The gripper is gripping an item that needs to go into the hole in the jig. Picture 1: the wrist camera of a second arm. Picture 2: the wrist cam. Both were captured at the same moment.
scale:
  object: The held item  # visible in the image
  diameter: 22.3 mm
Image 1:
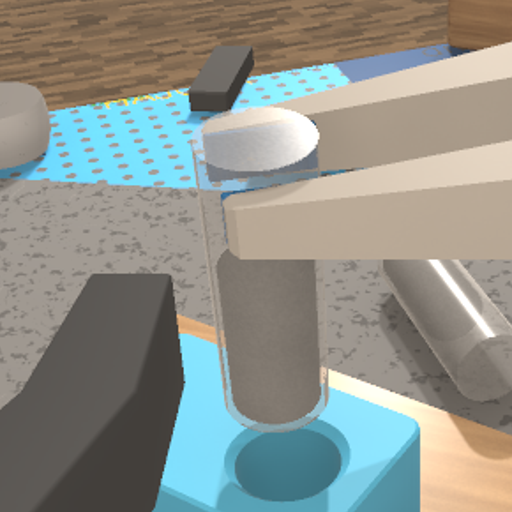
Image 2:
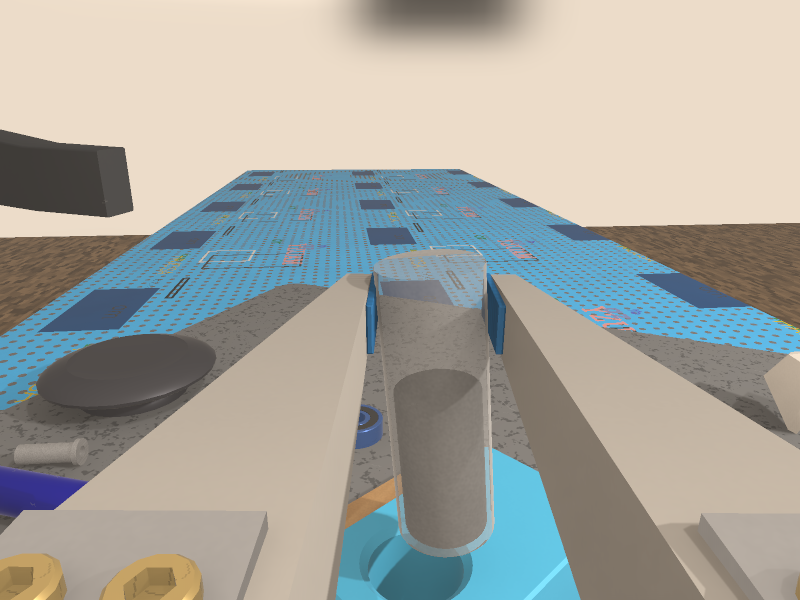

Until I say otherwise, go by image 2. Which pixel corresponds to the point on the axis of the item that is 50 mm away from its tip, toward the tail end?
(433, 326)
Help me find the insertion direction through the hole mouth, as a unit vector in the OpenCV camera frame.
[-0.01, 0.95, 0.32]
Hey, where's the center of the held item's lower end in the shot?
(446, 524)
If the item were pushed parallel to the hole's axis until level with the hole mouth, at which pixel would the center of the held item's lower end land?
(445, 560)
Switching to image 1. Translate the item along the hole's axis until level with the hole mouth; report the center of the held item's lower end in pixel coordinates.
(281, 435)
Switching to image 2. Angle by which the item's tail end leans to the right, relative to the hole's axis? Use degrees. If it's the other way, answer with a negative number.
-5
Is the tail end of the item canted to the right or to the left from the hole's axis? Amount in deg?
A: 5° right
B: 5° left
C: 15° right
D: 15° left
B
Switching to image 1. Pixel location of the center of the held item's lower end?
(277, 398)
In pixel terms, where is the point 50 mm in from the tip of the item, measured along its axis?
(260, 202)
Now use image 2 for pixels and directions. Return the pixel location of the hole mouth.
(415, 560)
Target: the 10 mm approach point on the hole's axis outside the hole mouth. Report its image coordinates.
(416, 526)
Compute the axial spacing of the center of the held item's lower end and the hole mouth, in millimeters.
10.5 mm
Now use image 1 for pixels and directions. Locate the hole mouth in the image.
(287, 456)
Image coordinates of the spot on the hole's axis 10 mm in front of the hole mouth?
(283, 421)
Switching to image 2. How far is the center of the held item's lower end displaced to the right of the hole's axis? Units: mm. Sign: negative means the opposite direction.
7.0
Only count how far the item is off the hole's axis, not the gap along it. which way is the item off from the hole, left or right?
right
